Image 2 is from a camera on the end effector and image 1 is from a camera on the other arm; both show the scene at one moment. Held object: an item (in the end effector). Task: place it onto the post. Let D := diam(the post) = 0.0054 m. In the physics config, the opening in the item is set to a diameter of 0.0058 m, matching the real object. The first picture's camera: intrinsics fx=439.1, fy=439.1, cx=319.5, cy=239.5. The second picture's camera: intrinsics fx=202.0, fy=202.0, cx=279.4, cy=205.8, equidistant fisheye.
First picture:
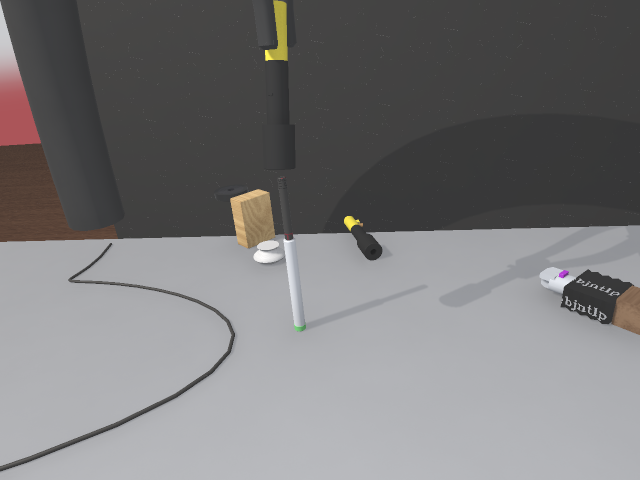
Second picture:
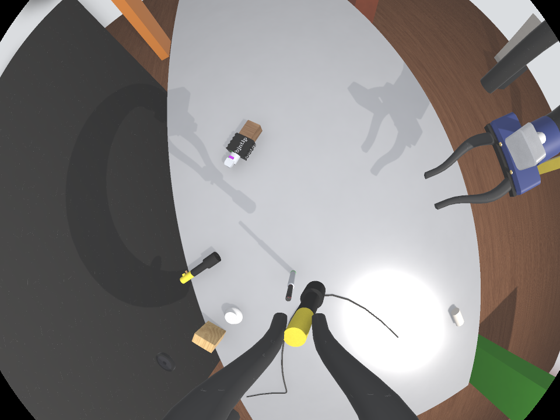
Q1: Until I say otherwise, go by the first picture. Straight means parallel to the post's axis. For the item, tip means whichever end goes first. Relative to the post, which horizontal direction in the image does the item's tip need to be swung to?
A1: Right
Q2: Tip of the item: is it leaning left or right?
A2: Left.
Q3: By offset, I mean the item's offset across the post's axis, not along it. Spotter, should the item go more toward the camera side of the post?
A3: No
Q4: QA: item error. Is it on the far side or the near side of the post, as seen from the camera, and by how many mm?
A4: Near side, 26.5 mm
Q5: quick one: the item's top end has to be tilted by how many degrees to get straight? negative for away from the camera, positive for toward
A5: +9.0°
